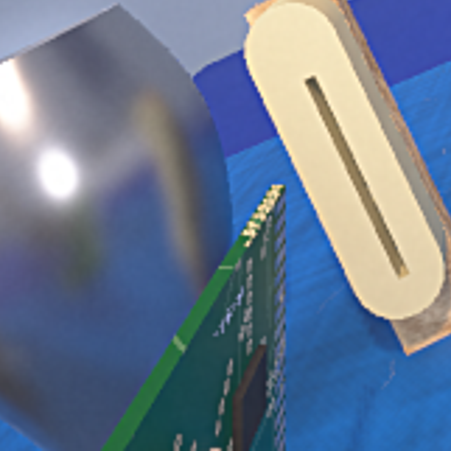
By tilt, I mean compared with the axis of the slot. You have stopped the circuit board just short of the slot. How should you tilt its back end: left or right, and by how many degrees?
Right, 2°
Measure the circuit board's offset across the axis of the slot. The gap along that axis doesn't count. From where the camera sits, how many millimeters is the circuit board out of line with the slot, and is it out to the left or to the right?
2.4 mm, to the left
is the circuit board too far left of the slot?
yes
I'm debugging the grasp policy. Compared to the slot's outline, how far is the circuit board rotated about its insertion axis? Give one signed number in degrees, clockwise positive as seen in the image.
26°
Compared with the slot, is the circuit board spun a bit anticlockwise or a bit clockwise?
clockwise
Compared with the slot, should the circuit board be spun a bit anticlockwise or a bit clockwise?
anticlockwise
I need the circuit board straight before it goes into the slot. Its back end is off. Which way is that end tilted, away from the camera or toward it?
Away from the camera.
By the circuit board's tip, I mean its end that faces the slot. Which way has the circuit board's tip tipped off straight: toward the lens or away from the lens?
Toward the lens, by 2°.
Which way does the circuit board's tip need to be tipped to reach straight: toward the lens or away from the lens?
Away from the lens, by 2°.
